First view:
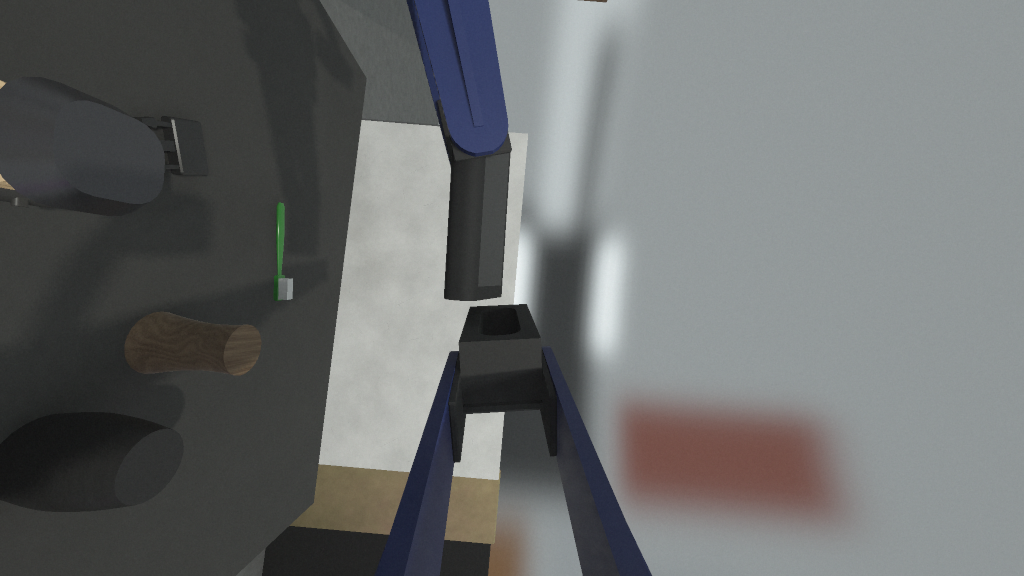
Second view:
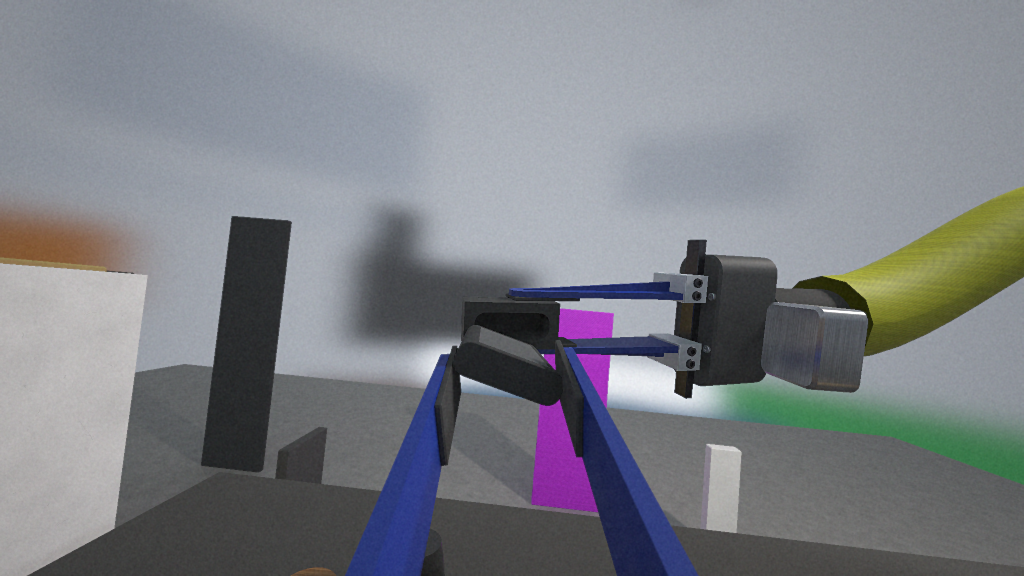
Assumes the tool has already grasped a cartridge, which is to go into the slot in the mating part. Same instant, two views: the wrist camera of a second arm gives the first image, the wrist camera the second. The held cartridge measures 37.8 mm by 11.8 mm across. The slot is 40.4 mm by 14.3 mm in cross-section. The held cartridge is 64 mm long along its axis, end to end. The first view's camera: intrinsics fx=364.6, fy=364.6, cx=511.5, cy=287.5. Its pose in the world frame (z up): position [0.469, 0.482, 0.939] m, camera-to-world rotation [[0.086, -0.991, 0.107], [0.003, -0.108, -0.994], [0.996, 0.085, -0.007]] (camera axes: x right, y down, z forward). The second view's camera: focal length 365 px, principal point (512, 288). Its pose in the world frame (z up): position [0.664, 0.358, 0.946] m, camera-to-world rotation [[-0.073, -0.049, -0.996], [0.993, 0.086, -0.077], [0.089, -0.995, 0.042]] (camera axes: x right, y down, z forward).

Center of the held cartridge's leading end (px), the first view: (475, 297)
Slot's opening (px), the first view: (499, 319)
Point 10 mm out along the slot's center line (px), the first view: (497, 293)
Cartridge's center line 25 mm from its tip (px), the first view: (479, 232)
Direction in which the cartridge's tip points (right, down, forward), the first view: [-0.06, 1.00, 0.04]
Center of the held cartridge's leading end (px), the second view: (501, 346)
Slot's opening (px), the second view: (512, 326)
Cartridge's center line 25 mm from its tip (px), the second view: (503, 354)
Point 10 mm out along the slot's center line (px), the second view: (516, 330)
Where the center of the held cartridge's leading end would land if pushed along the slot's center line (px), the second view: (498, 342)
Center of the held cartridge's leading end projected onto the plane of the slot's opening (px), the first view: (476, 316)
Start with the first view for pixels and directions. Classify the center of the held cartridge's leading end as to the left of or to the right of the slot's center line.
Left
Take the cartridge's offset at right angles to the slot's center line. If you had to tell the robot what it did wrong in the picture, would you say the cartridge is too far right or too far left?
I'd say it's too far left.
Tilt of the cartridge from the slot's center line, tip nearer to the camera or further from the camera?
Nearer
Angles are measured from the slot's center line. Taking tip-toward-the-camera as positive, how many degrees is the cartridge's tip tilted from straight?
7 degrees
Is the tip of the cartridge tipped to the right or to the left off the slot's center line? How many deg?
6° left
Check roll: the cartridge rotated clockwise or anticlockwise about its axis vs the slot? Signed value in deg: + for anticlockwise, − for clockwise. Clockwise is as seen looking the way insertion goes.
-19
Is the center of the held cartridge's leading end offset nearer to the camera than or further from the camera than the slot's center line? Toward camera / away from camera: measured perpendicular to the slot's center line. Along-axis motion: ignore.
Further
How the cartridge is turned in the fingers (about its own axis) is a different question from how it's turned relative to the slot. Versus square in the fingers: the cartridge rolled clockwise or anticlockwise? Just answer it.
Clockwise
